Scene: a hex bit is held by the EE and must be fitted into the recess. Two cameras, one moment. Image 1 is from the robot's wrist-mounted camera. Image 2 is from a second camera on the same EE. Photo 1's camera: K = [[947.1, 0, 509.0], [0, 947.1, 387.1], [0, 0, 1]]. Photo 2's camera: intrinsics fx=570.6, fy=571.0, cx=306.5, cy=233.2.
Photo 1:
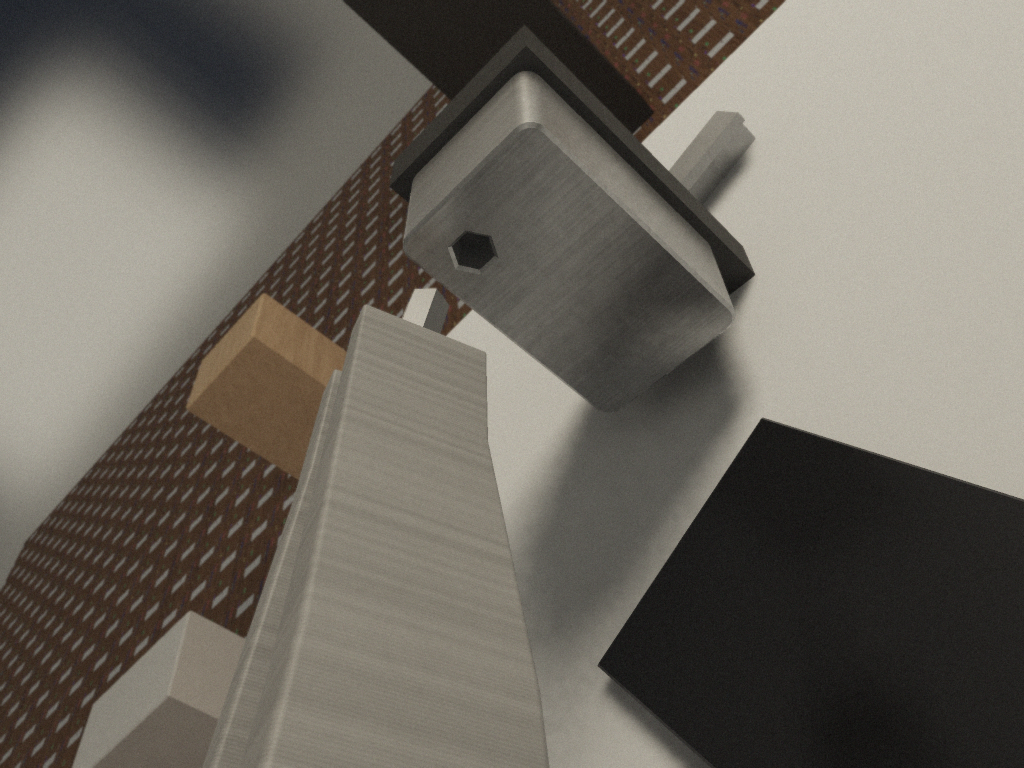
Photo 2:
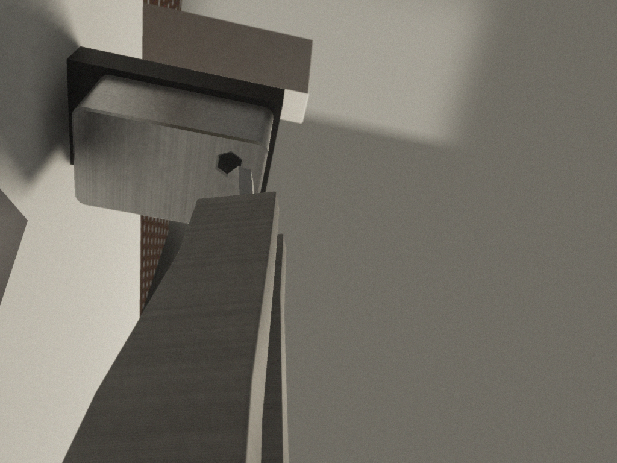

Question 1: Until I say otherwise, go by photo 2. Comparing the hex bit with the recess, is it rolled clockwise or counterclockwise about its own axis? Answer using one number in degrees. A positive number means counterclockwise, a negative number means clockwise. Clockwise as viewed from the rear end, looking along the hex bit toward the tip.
19
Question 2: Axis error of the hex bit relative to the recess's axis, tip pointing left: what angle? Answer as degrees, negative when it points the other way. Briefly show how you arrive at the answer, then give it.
Tip at (240, 176)
10 mm back along its center line: (241, 192)
If it were straight, that would be at (237, 192)
The difference has a component of 4.2 px right
At about 3.07 px/mm, that's 4.2 / 3.07 = 1.4 mm
Its rear end leans asin(1.4 / 10) = 8° that way, so its tip points left
Answer: 8
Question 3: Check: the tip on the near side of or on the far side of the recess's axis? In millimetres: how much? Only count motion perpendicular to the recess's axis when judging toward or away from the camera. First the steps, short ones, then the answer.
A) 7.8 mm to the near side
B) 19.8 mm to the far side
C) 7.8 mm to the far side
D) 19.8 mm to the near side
Photo 2: tip at (240, 176), recess at (229, 164)
Photo 1: tip at (428, 304), recess at (473, 252)
Let g be the gap along the axis, d the offset away from photo 2's camera, and s the offset to the right in photo 2
s ≈ 4.9 mm
In photo 2 it looks 2.9 mm out along the axis: 0.51 g + 0.86 d - 0.02 s = 2.9
In photo 1 it looks 11.0 mm out along the axis: 0.49 g - 0.61 d - 0.62 s = 11.0
Solving: g = 19.0 mm, d = -7.8 mm
Answer: A
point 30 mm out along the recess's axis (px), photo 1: (470, 327)
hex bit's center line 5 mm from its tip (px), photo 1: (424, 315)
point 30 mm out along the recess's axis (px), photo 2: (217, 208)
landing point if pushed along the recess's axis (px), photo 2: (246, 150)
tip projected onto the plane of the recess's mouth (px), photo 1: (432, 259)
